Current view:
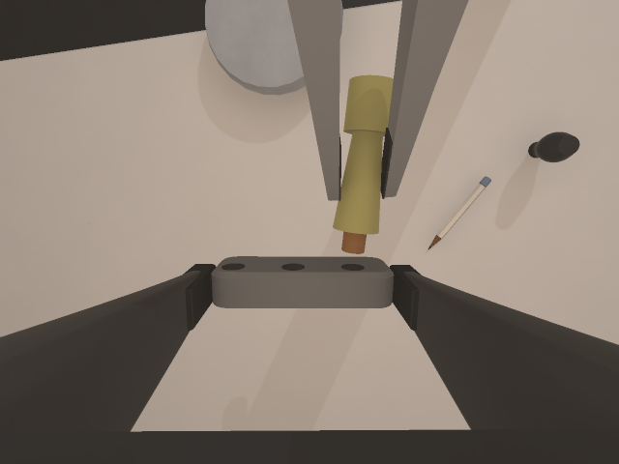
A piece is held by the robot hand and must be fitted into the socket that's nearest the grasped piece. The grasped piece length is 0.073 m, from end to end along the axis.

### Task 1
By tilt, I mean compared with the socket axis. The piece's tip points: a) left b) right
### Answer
a

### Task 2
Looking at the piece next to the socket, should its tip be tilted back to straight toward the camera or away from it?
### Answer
Its tip should be tilted back away from the camera.

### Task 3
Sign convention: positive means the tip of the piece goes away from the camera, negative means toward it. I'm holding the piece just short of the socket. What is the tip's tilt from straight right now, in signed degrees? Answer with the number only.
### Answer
-2

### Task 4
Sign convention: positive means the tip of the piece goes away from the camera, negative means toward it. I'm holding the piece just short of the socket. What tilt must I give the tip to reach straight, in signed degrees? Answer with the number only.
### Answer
2
